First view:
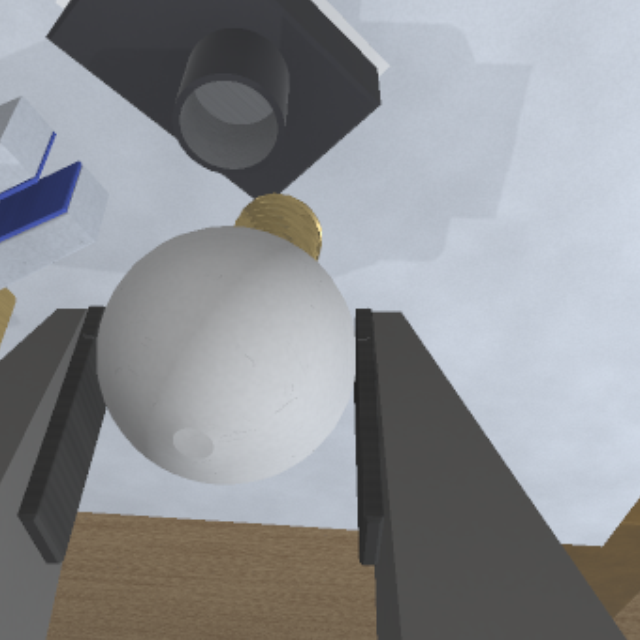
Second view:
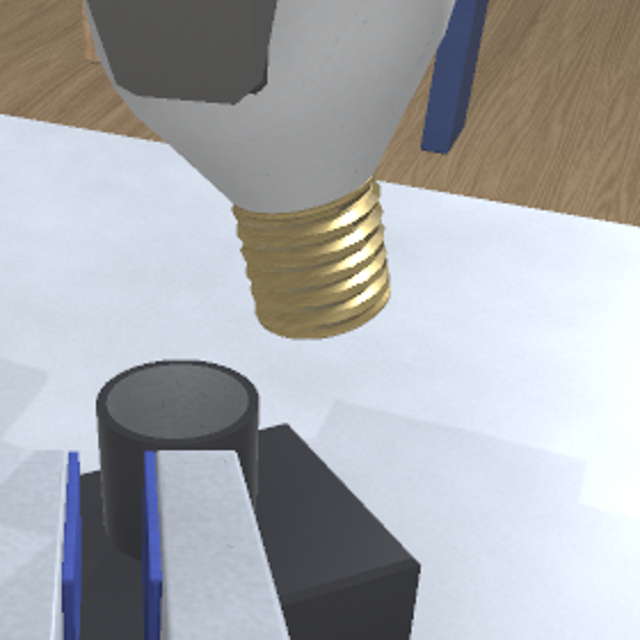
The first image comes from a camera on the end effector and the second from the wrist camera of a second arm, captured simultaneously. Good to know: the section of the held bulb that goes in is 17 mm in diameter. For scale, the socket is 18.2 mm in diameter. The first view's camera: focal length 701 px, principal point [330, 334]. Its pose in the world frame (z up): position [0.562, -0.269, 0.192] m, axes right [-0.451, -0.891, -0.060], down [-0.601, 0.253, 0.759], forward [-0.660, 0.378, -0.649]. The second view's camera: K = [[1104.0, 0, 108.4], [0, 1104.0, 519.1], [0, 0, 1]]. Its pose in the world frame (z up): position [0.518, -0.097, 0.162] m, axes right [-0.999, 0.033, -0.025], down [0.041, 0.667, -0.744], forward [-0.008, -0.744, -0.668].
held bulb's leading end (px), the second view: [323, 304]
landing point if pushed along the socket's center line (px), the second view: [317, 385]
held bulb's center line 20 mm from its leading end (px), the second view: [296, 150]

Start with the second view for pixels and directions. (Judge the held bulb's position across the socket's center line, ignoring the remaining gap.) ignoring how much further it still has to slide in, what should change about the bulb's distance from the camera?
make it closer

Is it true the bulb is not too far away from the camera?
No

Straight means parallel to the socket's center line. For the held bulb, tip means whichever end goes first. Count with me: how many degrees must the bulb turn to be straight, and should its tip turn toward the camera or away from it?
4 degrees, toward the camera.

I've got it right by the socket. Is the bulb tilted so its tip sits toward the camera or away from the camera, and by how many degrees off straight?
Tip away from the camera, 4°
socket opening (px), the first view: [229, 127]
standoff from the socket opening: 11.5 mm
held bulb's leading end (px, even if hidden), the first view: [280, 232]

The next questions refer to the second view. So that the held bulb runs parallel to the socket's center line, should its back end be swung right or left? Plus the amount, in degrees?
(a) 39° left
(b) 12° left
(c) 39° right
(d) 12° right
d

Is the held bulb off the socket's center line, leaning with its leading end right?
yes
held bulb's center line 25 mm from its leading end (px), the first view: [251, 303]
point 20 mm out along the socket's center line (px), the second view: [174, 253]
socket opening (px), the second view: [177, 399]
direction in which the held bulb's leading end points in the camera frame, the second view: [0.27, 0.74, 0.62]
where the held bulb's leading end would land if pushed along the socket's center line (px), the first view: [283, 197]
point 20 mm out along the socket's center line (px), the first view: [217, 188]

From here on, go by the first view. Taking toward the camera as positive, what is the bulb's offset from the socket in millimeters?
-13.6 mm
